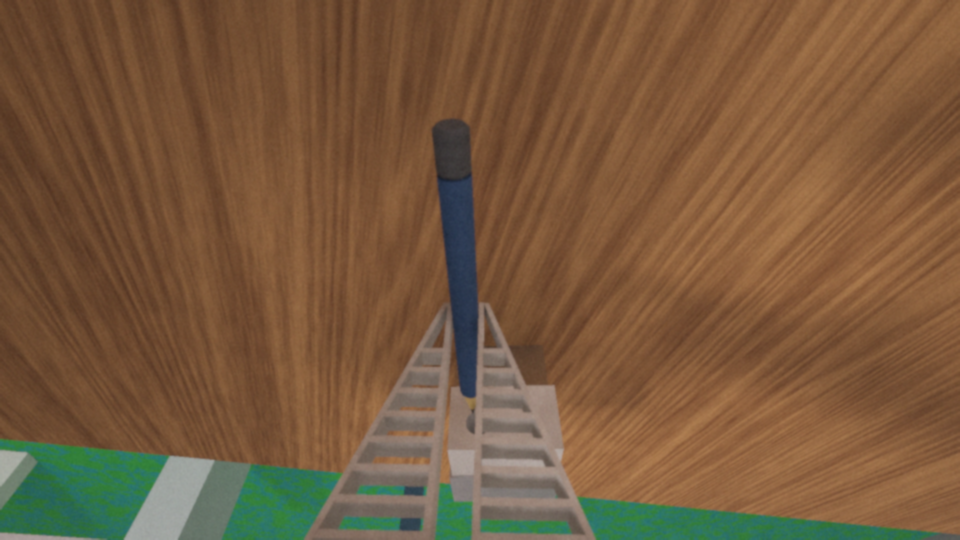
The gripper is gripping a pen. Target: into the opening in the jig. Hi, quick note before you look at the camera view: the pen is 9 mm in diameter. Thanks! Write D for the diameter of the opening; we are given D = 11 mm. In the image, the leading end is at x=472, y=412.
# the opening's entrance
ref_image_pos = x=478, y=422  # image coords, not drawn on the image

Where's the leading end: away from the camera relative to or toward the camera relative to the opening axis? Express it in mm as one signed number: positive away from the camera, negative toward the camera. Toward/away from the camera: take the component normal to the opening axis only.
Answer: 2.0

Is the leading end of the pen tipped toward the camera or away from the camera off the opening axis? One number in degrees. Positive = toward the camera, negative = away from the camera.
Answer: 2

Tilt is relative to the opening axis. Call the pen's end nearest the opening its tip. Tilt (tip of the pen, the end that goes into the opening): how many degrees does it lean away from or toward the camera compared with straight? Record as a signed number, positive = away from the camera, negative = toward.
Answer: -2°

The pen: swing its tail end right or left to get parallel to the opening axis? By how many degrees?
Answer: 0°
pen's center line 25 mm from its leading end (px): x=470, y=378
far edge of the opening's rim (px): x=477, y=411
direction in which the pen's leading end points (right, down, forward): [0.03, 0.76, 0.65]
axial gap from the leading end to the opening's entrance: 5.6 mm
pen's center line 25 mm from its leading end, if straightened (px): x=470, y=380
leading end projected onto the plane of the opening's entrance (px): x=473, y=418
